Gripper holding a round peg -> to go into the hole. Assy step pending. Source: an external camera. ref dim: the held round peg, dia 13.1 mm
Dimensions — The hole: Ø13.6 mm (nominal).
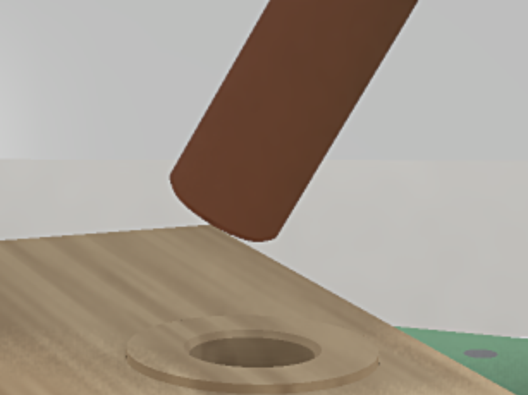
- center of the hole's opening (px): [252, 348]
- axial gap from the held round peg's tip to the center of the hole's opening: 15.4 mm

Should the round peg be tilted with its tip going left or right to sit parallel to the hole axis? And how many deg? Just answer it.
right, 27.9°
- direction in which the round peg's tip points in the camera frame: [-0.47, 0.80, 0.37]

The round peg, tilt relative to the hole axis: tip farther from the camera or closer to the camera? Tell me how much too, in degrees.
farther, 6.4°

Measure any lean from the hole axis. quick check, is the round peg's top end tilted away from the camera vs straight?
no
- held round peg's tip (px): [220, 211]

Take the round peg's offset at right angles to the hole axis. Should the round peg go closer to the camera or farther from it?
Farther

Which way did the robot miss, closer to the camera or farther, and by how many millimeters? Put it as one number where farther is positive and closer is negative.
-1.3 mm
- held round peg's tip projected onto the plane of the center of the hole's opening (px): [217, 350]
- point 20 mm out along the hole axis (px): [257, 166]
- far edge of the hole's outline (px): [252, 331]

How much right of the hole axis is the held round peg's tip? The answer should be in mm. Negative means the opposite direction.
-3.8

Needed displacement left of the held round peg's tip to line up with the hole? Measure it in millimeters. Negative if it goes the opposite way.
-3.8
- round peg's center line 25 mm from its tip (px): [338, 8]
